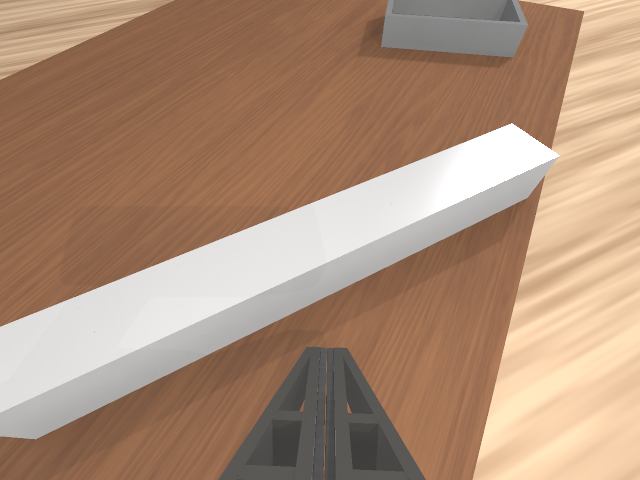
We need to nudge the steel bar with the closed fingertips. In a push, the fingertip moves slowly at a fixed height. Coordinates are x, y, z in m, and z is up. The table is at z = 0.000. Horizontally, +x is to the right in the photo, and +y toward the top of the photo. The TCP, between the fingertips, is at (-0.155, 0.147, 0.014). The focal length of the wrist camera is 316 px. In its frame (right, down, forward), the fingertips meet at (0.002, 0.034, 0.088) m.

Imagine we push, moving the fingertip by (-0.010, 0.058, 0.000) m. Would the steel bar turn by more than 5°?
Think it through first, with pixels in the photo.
The push goes from (326, 361) to (298, 205).
In the photo, it goes mostly up.
The center of mass is at (320, 250).
The push's line passes left of the center of mass.
Pushing up, left of the center of mass, turns it clockwise.
Answer: Yes.

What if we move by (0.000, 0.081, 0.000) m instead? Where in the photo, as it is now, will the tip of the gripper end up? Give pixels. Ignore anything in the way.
(324, 164)

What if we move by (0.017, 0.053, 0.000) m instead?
(369, 215)

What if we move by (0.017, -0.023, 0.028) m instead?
(432, 462)

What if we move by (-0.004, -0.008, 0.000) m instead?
(312, 393)
